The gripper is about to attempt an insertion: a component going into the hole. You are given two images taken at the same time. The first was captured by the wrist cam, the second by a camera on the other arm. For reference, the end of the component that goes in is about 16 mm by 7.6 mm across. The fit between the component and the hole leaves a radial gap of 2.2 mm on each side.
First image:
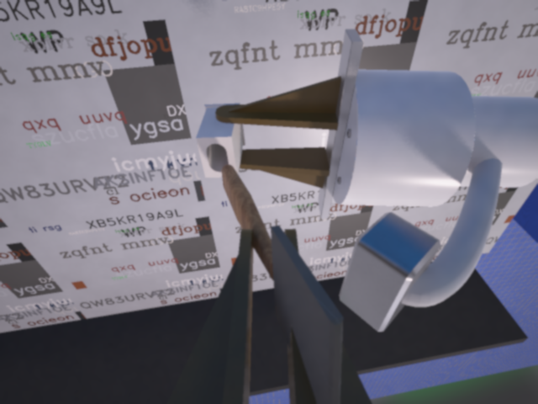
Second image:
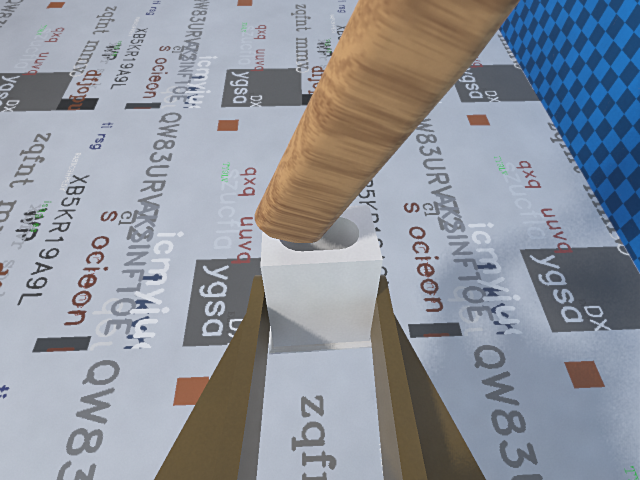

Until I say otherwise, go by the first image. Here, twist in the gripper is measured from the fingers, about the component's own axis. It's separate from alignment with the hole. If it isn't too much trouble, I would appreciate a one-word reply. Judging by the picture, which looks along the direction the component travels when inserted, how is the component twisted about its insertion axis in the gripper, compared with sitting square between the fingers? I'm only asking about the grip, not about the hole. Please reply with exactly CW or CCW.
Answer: CCW
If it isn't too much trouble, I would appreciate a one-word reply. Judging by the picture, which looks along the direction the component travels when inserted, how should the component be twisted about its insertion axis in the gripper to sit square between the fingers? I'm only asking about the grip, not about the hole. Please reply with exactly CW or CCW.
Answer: CW
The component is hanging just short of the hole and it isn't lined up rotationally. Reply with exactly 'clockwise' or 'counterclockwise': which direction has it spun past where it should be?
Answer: clockwise
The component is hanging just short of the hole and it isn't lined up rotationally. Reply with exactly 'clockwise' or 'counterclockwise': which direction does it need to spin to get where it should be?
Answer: counterclockwise
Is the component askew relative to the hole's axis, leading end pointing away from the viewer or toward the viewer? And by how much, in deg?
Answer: 26.4 degrees away
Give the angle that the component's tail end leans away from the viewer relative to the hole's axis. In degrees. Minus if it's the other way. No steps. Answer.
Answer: -26.4
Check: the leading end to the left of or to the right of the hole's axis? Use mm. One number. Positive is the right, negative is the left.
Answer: 8
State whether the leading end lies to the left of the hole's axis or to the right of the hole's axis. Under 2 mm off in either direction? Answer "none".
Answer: Right
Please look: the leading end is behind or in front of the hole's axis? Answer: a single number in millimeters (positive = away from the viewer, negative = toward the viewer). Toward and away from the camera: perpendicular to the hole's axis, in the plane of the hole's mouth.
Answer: 6
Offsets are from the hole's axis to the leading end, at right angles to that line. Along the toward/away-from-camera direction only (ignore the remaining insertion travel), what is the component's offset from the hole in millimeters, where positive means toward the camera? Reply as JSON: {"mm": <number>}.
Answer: {"mm": -6}
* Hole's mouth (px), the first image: [217, 158]
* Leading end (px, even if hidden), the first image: [227, 176]
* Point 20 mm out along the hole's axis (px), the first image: [212, 179]
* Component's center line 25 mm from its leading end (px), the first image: [234, 188]
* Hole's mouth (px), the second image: [319, 233]
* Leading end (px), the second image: [284, 231]
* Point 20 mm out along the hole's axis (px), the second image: [318, 166]
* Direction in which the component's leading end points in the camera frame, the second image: [-0.38, 0.44, 0.81]
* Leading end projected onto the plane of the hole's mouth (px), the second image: [286, 251]
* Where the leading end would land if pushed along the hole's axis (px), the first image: [229, 169]
